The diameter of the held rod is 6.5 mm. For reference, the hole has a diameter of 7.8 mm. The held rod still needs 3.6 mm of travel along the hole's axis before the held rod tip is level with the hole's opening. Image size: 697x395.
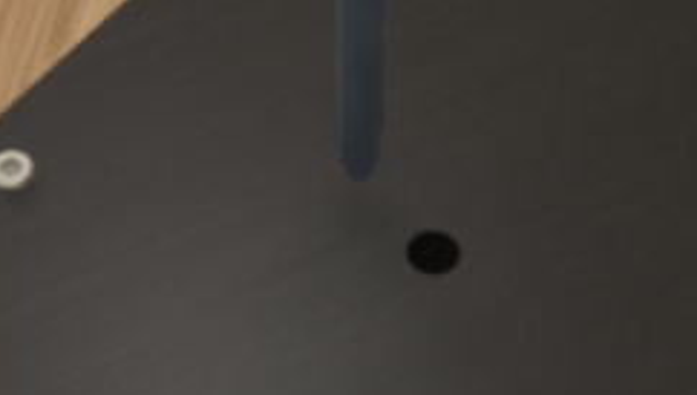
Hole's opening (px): [433, 252]
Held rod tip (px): [358, 168]
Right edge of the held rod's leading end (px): [372, 168]
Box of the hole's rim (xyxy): [405, 230, 460, 275]
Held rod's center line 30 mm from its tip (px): [361, 29]
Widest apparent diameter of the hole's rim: 55 px
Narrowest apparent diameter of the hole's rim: 45 px
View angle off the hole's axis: 35.1°
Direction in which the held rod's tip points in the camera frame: [0.02, 0.57, 0.82]
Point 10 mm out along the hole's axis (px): [436, 210]
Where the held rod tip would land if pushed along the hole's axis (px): [358, 183]
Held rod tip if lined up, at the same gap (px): [434, 237]
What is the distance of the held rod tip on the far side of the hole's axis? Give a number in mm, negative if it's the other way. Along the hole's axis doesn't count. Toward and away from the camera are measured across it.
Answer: 11.6
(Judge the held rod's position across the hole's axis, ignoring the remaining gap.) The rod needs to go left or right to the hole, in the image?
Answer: Right
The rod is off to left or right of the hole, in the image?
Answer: Left
